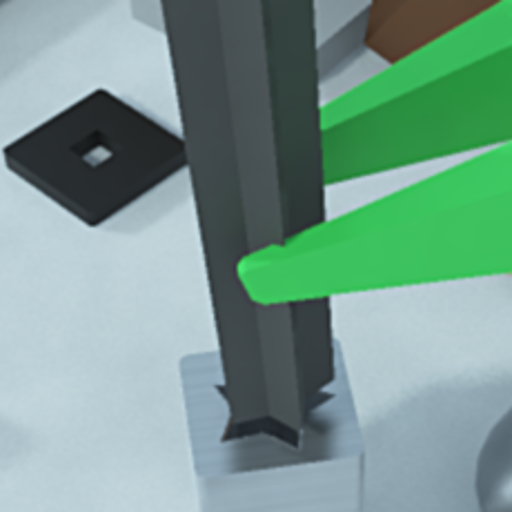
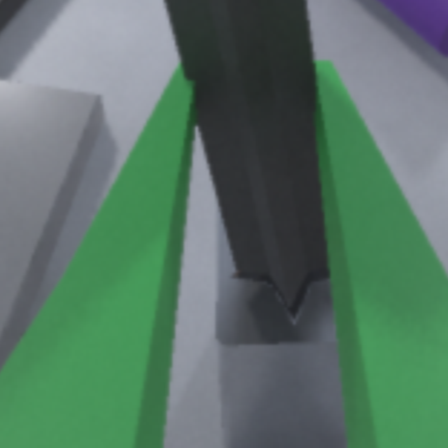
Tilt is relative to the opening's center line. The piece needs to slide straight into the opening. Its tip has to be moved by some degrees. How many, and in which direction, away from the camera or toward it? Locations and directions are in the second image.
2 degrees, away from the camera.
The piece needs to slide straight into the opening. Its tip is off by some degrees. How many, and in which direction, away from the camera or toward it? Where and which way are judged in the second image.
2 degrees, toward the camera.
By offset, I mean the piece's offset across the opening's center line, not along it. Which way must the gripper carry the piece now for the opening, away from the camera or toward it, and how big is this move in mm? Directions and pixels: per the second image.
Away from the camera, 1.1 mm.
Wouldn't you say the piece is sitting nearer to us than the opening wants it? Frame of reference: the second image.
Yes
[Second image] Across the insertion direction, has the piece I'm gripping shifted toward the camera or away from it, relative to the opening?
It has shifted toward the camera.
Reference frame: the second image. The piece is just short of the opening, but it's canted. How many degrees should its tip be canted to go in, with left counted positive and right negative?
+8°
